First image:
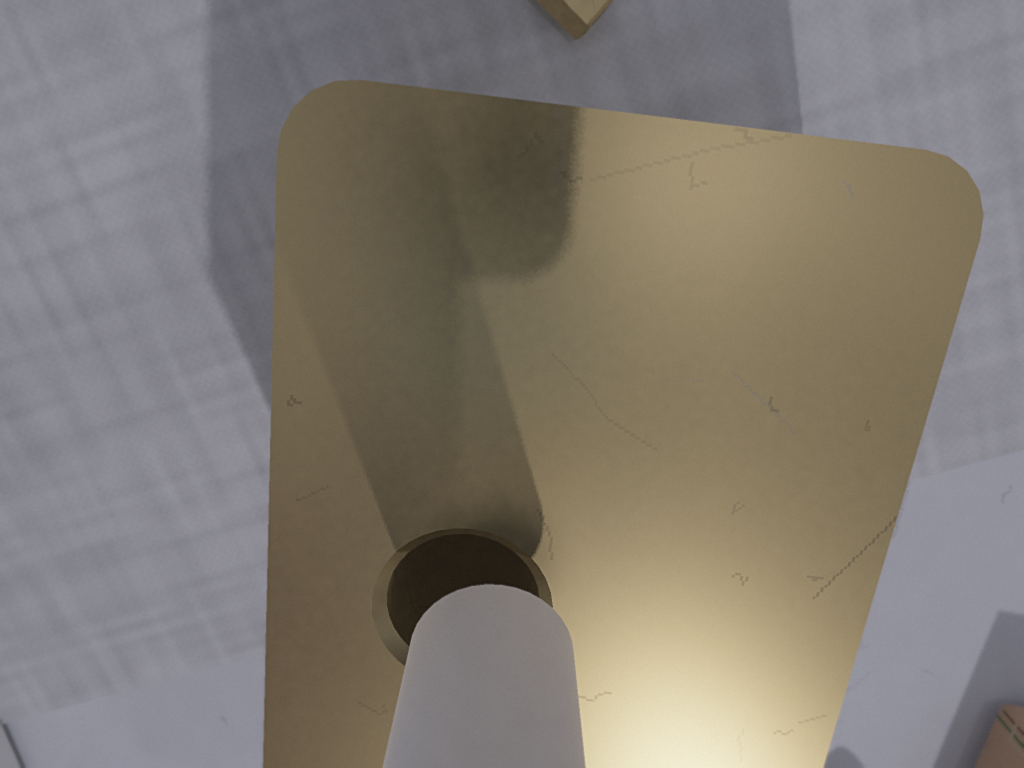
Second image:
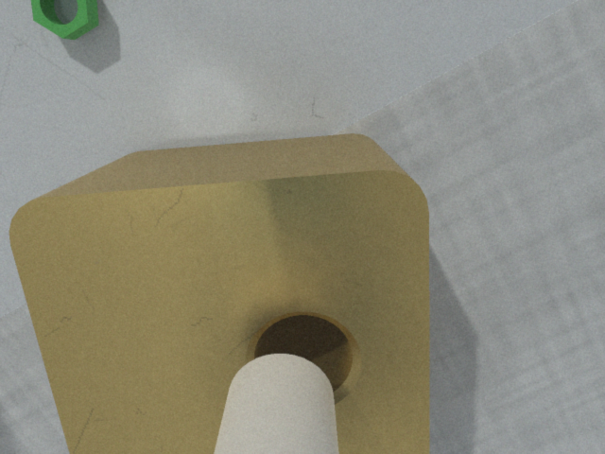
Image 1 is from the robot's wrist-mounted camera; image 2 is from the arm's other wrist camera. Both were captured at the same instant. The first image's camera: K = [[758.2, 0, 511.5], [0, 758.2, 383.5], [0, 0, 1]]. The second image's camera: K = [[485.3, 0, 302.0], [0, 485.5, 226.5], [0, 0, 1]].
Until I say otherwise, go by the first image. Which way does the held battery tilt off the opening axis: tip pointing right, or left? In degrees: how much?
0 degrees
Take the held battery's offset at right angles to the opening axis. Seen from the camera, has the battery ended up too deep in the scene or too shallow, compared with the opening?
Too shallow
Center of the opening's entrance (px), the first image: (462, 609)
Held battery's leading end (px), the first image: (491, 654)
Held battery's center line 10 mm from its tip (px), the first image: (488, 718)
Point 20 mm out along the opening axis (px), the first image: (447, 728)
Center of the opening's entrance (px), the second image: (303, 363)
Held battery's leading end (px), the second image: (281, 398)
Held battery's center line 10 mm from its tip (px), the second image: (278, 439)
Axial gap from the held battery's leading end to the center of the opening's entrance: 8.9 mm
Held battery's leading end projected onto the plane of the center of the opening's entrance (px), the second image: (283, 368)
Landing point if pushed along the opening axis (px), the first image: (494, 608)
